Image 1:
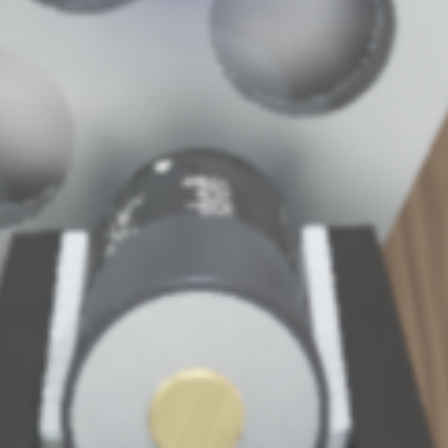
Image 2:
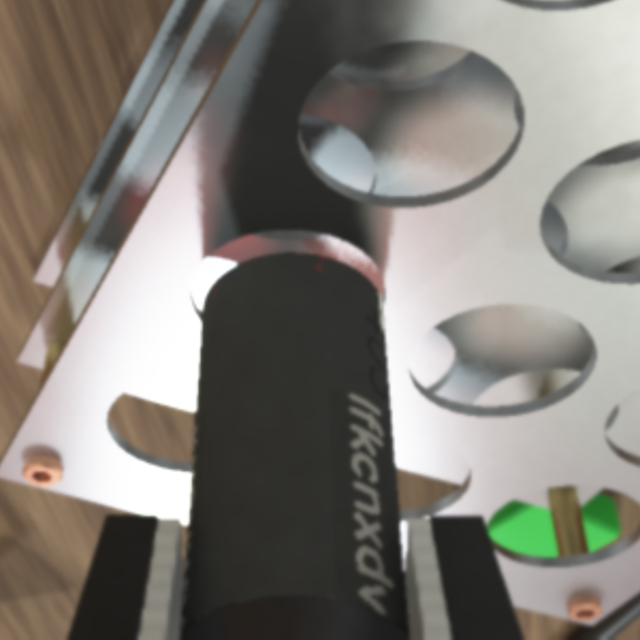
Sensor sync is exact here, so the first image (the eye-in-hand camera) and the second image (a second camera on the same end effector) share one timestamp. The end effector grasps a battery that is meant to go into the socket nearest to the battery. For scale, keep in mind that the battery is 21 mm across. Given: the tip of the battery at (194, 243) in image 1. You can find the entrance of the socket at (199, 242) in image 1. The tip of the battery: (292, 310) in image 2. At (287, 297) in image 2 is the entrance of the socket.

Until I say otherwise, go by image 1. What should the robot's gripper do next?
It's lined up and straight, so push it straight in.
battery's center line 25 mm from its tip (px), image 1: (195, 289)
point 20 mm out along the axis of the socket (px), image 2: (288, 445)
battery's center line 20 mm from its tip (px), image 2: (293, 462)
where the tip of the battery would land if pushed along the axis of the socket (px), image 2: (292, 298)
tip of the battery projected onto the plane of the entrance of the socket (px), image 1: (194, 241)
